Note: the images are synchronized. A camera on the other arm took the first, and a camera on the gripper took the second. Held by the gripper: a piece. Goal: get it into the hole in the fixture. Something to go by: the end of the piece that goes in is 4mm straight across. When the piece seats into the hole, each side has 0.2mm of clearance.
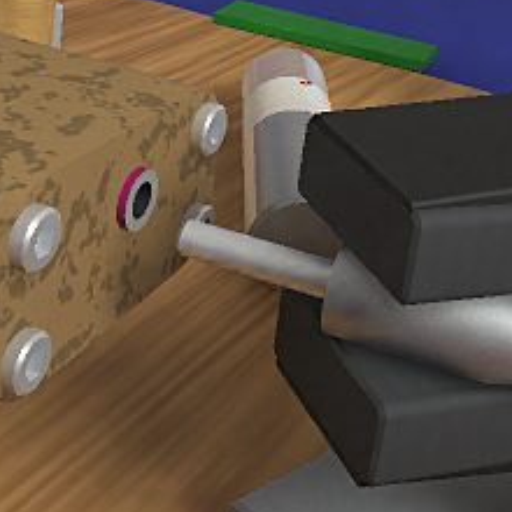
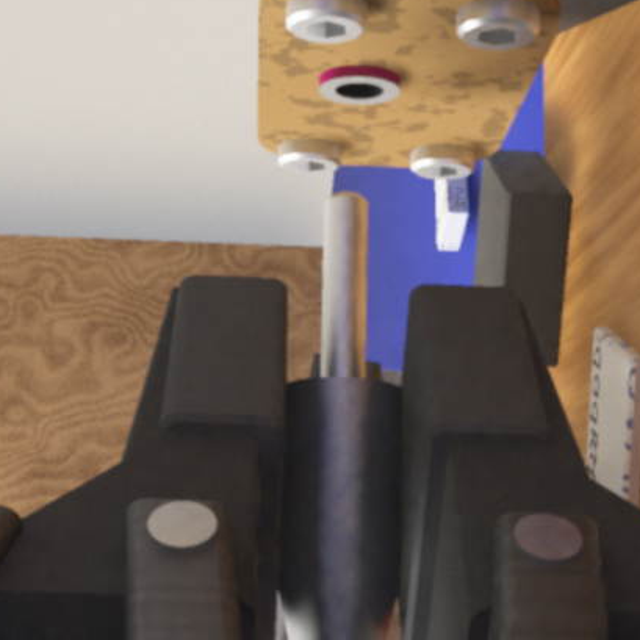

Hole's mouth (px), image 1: (141, 200)
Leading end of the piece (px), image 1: (181, 235)
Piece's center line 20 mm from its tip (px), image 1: (358, 288)
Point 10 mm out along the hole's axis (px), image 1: (220, 225)
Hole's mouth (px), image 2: (359, 90)
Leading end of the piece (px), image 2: (346, 196)
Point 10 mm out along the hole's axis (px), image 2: (356, 196)
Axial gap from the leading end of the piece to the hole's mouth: 8.3 mm
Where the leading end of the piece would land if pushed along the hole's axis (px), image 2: (348, 112)
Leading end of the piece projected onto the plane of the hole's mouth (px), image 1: (114, 214)

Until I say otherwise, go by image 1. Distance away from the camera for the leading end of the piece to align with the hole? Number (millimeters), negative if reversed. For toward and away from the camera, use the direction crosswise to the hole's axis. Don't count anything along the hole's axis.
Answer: +5.6

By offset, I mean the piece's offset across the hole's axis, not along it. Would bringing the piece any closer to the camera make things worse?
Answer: Yes

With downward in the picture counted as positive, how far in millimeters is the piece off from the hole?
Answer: +2.3 mm

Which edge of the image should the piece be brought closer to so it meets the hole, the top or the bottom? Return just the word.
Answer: top

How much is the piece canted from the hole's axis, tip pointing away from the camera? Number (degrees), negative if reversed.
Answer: -2

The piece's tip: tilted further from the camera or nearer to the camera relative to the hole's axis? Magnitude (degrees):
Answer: 2° nearer

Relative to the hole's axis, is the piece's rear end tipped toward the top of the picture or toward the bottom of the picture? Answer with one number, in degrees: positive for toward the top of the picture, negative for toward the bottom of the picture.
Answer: +1

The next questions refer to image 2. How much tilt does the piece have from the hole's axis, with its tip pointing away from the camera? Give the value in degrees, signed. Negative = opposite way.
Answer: +2

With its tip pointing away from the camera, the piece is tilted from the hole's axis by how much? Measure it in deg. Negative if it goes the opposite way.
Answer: +2
